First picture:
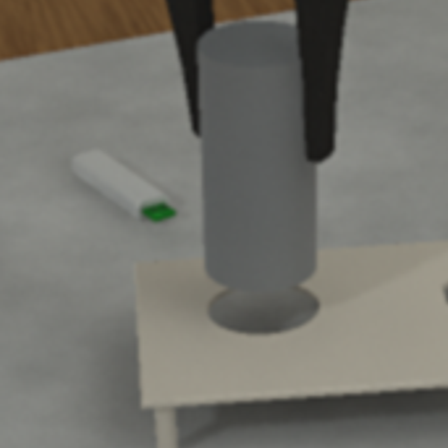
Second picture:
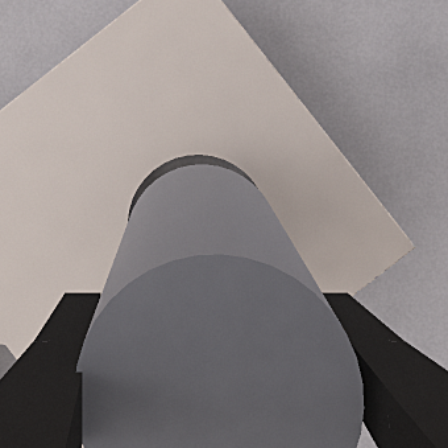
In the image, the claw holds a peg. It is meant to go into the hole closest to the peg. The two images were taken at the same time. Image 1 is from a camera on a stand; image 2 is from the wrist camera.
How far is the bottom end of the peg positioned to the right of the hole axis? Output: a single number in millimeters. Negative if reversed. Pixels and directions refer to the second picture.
0.2
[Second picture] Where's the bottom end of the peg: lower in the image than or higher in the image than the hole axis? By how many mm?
0.0 mm
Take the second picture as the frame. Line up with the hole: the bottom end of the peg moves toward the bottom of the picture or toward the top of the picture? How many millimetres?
0.0 mm
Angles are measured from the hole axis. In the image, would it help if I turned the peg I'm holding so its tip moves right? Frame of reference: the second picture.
No
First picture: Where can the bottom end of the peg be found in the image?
[260, 265]
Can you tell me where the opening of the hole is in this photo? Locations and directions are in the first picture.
[263, 307]
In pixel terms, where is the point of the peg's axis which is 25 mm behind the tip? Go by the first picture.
[259, 178]
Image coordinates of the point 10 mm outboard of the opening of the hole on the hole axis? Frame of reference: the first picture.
[261, 273]
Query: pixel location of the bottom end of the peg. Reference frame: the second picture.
[202, 240]
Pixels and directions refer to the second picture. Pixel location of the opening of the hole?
[198, 225]
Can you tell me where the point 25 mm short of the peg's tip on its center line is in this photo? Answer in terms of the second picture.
[206, 282]
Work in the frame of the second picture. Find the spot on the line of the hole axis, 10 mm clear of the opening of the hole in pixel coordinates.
[200, 237]
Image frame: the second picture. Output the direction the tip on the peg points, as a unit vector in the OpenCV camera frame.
[0.06, 0.00, 1.00]
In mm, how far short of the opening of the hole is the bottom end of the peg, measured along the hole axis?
12.4 mm
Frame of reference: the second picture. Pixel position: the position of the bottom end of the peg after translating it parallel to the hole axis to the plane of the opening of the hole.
[198, 225]
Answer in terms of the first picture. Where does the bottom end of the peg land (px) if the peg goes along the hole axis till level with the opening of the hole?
[262, 307]
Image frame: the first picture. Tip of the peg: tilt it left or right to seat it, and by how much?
Right by 2°
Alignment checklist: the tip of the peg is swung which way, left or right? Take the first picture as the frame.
left
